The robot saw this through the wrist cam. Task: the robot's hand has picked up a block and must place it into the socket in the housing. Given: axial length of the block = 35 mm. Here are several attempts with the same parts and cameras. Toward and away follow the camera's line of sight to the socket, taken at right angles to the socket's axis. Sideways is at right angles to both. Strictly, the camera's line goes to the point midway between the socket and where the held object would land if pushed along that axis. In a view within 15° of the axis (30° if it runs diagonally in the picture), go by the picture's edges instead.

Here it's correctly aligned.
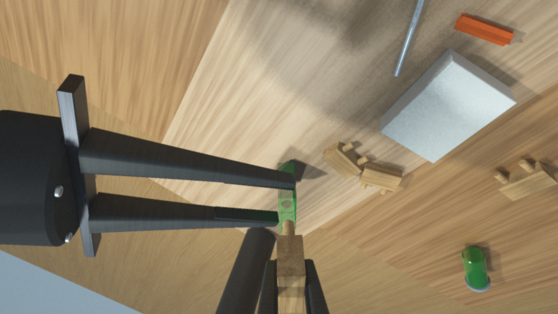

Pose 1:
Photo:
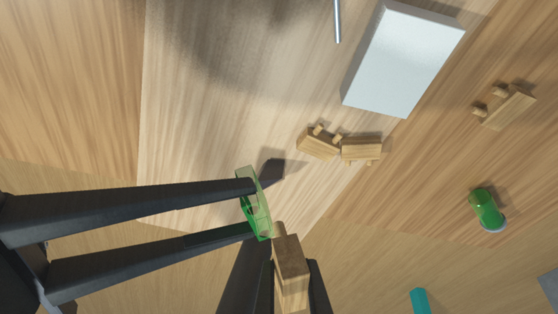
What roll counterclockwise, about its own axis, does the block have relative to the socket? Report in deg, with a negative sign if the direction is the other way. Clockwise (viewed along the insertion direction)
-12.9

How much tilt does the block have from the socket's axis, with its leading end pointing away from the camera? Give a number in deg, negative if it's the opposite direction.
-2.5

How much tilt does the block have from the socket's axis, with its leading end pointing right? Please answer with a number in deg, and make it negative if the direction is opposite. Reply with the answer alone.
-1.2

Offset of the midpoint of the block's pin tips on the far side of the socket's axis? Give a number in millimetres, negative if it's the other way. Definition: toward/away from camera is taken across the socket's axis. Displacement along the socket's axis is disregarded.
+11.1
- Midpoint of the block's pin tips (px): (278, 235)

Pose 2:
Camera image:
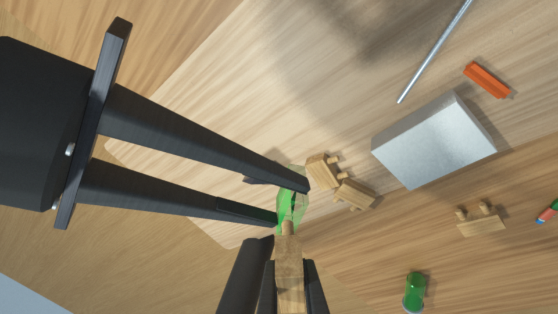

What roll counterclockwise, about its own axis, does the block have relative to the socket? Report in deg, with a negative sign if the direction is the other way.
+18.7

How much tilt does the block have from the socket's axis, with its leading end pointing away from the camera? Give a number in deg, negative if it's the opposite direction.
0.0

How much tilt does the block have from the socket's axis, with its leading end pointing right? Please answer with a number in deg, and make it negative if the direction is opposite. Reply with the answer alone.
0.0

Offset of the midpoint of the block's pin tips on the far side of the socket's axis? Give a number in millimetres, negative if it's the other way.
+3.1
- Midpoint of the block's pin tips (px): (288, 234)

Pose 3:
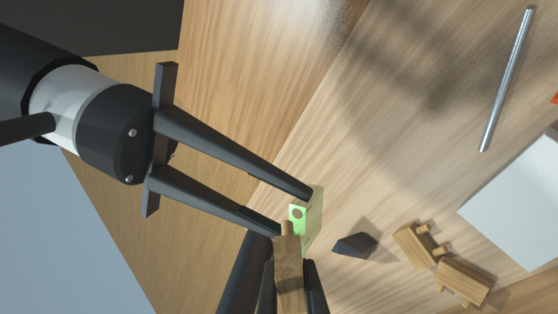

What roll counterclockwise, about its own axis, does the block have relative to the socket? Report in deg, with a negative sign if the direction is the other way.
+0.5

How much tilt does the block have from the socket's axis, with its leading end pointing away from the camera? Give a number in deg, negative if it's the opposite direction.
-4.6

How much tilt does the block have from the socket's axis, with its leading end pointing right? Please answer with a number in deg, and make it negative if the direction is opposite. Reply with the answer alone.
-34.4

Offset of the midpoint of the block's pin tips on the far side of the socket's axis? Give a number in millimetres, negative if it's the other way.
-1.4
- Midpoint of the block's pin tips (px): (288, 234)

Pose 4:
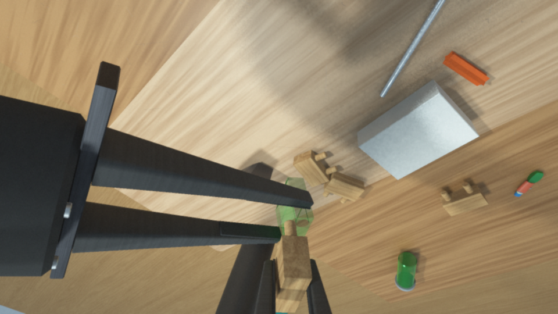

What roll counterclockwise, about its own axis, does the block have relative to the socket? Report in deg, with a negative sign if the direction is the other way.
+3.8

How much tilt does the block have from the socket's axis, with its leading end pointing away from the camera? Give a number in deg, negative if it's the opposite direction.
+2.3

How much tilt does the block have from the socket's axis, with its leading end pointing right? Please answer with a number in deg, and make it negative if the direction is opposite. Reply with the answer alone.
+6.0

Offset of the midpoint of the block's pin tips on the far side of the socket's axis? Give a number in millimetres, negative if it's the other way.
-3.6
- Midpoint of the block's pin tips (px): (286, 234)
